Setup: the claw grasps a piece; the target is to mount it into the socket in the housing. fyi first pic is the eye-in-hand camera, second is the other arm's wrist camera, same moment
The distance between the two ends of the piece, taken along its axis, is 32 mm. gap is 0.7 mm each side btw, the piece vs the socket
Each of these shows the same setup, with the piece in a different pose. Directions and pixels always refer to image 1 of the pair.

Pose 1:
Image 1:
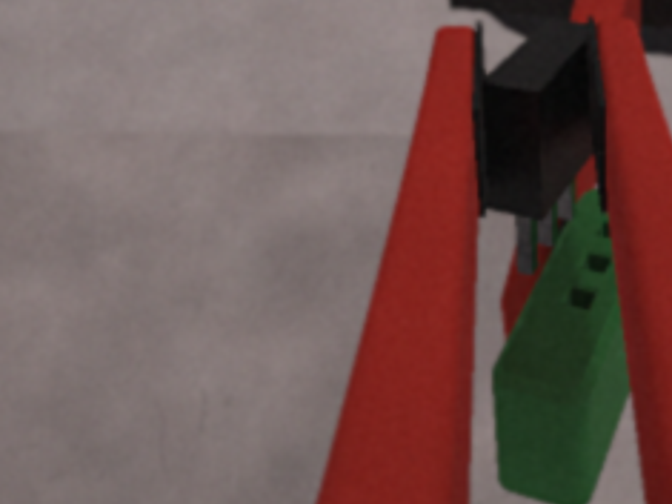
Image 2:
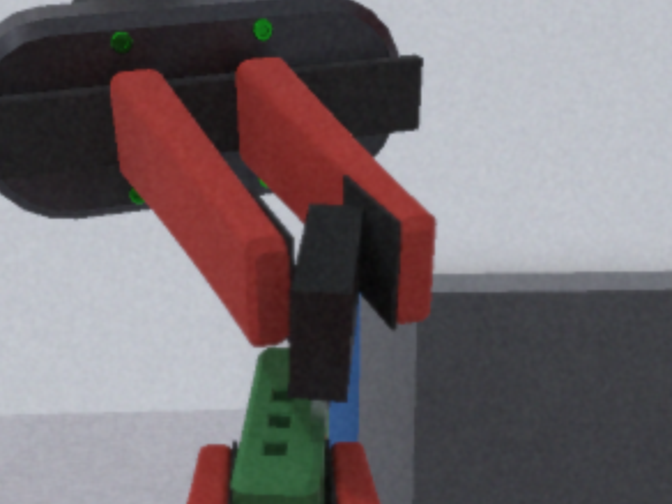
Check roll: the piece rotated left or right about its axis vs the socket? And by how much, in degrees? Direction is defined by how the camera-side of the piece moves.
3 degrees left
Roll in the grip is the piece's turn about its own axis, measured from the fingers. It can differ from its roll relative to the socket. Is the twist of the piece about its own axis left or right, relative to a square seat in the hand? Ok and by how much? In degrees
24 degrees left
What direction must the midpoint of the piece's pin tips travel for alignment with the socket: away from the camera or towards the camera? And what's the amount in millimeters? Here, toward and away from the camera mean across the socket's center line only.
1.5 mm towards
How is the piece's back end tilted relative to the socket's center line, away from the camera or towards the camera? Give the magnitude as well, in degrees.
7 degrees away
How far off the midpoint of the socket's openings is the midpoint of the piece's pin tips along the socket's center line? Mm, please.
2.6 mm

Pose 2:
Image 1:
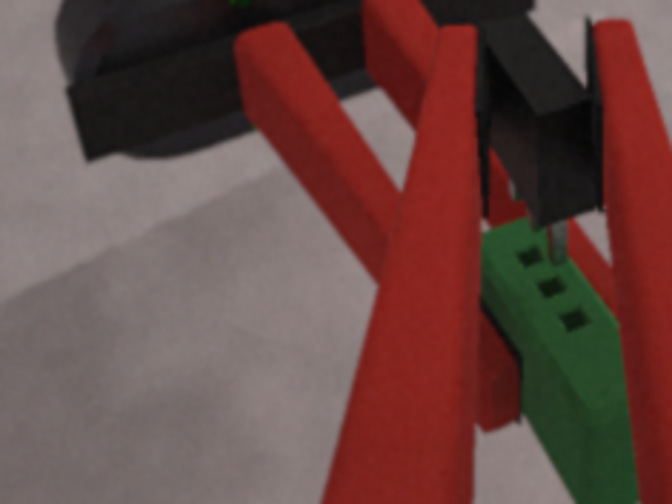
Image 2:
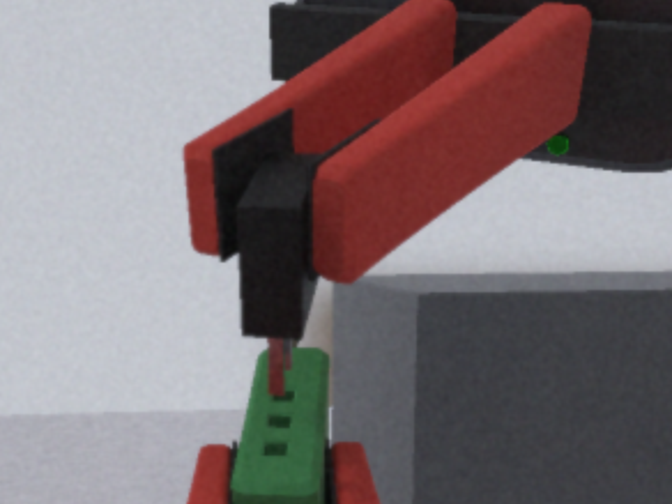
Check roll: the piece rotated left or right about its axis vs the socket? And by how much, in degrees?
3 degrees left
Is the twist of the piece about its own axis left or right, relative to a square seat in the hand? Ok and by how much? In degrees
21 degrees right
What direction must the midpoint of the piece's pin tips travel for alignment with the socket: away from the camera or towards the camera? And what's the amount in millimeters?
0.8 mm towards
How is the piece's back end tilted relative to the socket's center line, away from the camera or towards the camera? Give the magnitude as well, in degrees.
2 degrees towards
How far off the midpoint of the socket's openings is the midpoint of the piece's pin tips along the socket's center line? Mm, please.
11.7 mm

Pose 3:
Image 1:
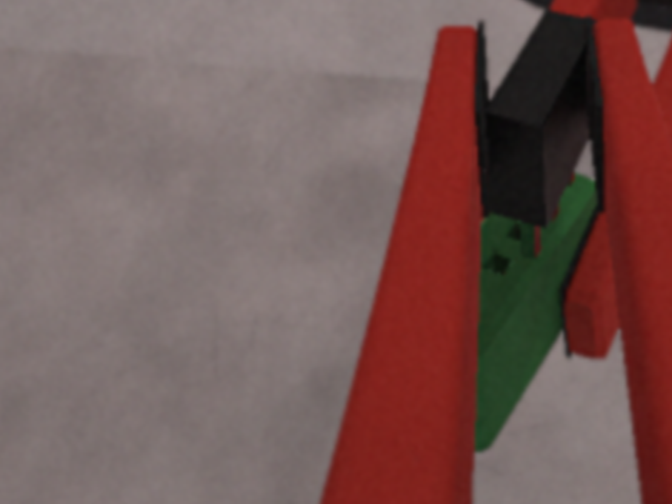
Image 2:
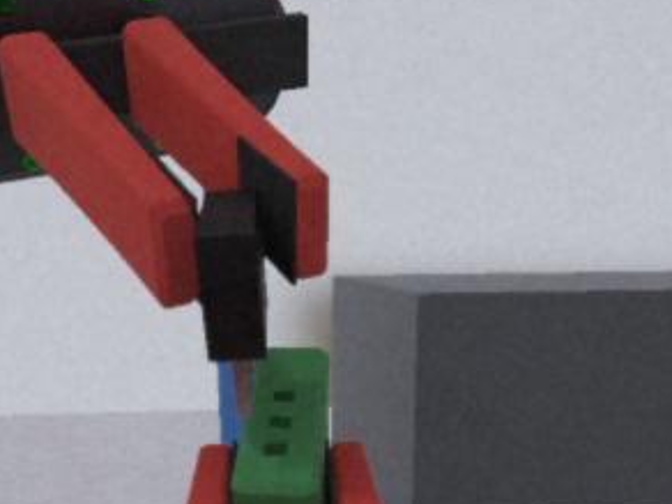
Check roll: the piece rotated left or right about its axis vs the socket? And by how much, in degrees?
6 degrees right
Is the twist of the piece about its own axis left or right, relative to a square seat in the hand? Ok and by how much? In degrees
23 degrees left
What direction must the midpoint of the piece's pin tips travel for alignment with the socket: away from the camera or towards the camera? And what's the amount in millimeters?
3.0 mm away
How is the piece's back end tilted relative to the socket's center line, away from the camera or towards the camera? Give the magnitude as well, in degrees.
6 degrees towards
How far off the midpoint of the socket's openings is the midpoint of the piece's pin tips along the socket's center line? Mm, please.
5.5 mm

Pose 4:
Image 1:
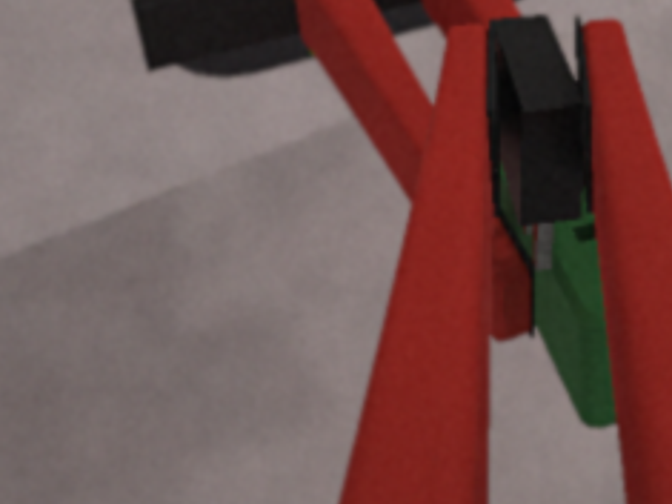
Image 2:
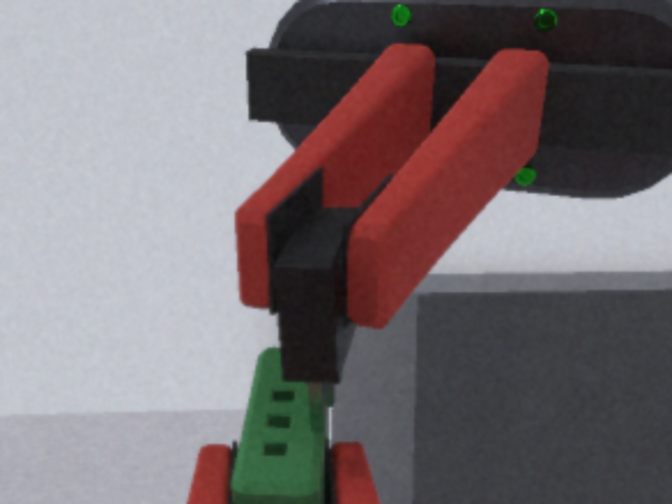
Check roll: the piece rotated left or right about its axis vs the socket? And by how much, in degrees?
8 degrees left
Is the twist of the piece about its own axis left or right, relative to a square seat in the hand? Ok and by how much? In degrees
10 degrees right
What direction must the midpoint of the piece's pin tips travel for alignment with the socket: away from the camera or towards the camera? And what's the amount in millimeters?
7.3 mm away
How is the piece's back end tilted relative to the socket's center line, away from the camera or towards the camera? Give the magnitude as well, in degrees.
0 degrees
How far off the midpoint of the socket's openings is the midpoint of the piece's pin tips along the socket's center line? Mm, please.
0.4 mm

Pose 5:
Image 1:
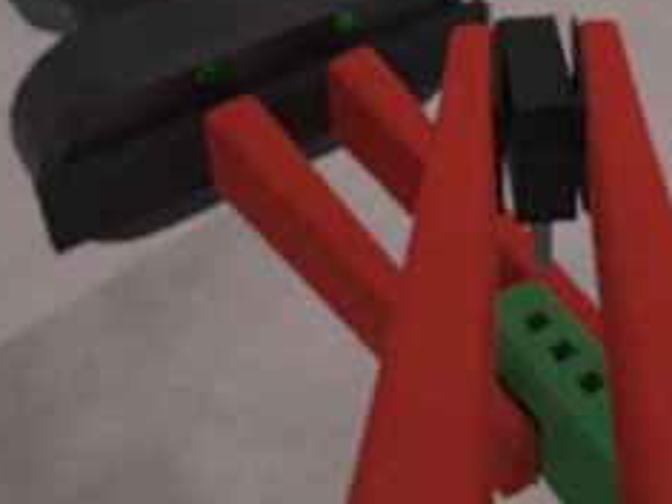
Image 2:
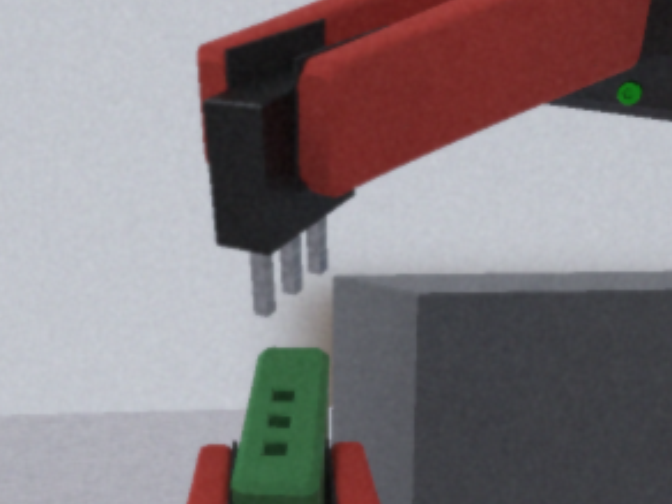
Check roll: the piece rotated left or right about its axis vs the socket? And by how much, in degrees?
26 degrees left
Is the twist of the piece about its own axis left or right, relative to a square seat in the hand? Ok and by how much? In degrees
5 degrees right
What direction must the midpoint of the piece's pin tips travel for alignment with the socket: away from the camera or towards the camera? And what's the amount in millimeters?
0.0 mm
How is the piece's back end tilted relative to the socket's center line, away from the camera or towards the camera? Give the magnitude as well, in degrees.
0 degrees
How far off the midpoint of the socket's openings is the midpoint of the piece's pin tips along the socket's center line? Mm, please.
25.7 mm
